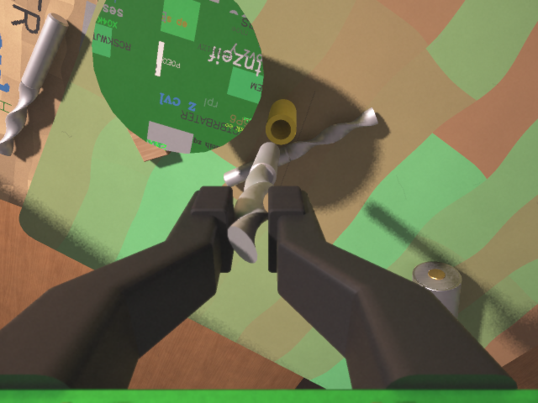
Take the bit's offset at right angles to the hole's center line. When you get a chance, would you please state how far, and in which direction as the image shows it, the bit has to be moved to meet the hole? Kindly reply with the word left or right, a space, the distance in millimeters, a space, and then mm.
right 4 mm
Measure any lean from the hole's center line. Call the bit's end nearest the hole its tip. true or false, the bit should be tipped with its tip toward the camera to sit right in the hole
true
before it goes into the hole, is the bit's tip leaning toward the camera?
no
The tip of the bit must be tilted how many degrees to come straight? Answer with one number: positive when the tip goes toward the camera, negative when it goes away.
+8°
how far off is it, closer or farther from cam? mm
farther, 9 mm
